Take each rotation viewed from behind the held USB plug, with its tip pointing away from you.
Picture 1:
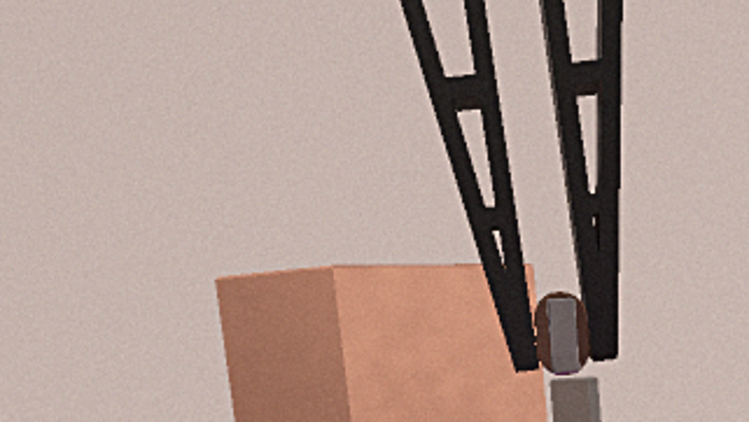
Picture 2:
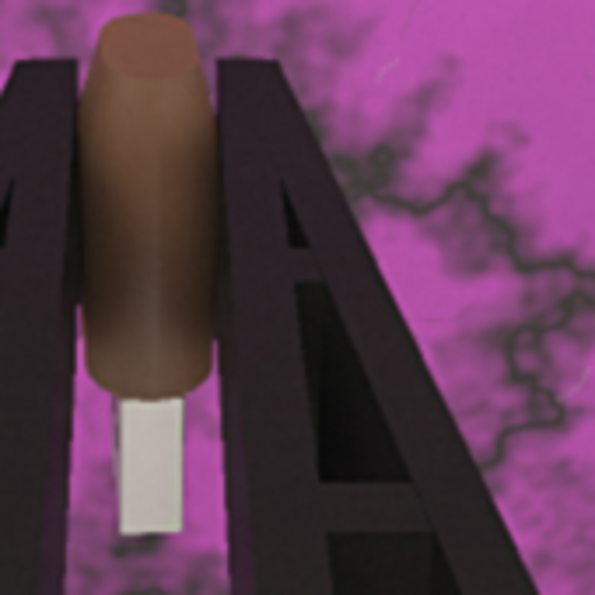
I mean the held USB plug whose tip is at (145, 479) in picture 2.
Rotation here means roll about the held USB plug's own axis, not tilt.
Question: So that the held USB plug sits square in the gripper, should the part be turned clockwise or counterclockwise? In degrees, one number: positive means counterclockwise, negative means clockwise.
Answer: -4
